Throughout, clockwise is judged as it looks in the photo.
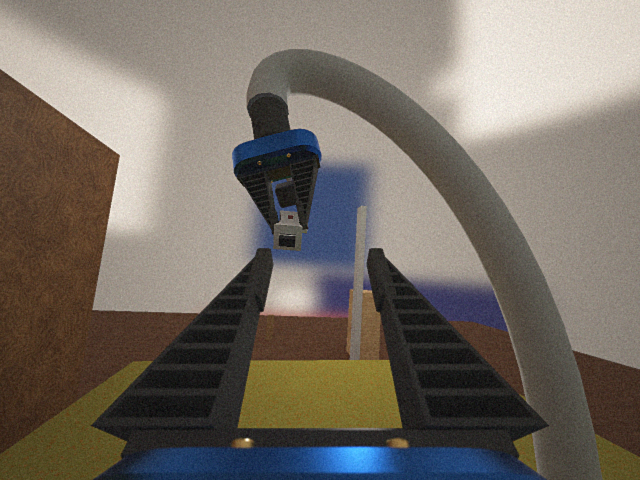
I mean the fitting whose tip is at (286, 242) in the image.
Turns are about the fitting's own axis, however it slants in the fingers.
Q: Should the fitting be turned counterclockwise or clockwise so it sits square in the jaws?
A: counterclockwise
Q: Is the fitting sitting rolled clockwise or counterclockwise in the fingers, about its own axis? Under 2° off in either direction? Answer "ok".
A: clockwise
